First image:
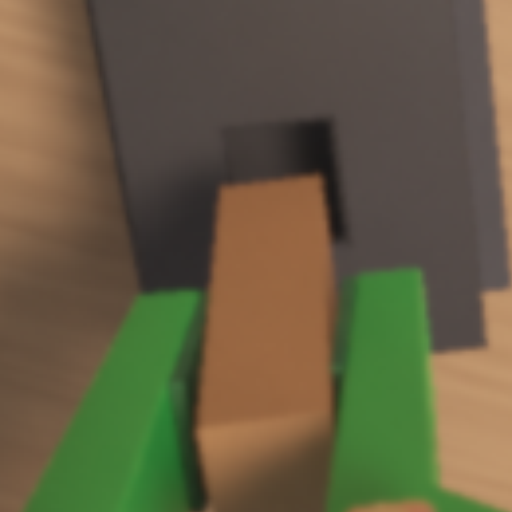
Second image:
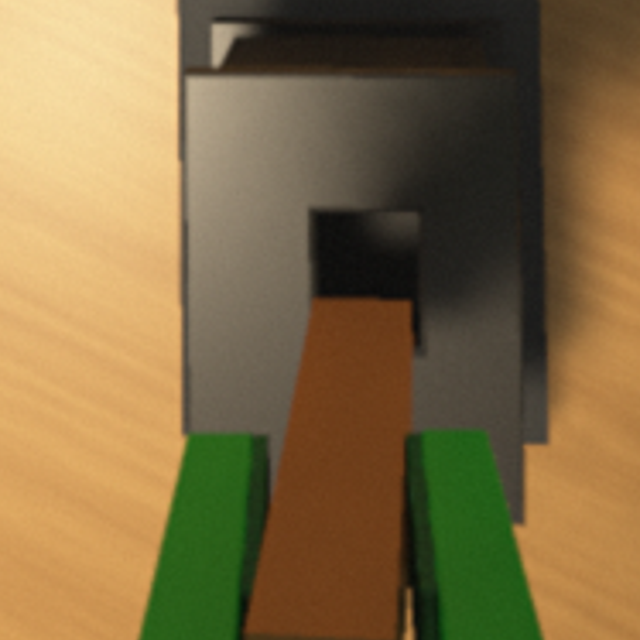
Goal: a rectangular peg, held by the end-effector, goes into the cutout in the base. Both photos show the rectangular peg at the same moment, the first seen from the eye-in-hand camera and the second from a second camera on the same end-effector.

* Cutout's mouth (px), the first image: (285, 190)
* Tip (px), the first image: (279, 241)
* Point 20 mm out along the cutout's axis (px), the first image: (280, 252)
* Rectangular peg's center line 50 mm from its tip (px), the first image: (277, 457)
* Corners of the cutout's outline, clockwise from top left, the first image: (221, 133), (329, 121), (346, 245), (241, 257)
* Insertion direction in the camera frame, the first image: [-0.14, -0.36, 0.92]
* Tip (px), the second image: (362, 366)
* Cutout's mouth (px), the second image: (367, 282)
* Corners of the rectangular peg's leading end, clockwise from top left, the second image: (312, 298), (410, 301), (413, 435), (314, 431)
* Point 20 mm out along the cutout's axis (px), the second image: (362, 357)
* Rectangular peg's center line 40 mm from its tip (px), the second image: (337, 594)
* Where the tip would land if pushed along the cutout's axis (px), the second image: (367, 292)
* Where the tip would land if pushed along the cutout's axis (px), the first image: (283, 181)

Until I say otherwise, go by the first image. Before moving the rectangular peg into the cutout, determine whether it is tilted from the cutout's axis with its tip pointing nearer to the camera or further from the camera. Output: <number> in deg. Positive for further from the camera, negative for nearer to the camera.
0.2

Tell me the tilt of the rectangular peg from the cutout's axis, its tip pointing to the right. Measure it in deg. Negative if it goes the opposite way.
-1.3

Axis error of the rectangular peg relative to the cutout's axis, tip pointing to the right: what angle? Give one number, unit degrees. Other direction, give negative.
-1.3

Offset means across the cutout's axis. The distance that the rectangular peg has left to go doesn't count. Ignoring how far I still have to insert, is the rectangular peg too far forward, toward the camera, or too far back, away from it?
It's too far forward.
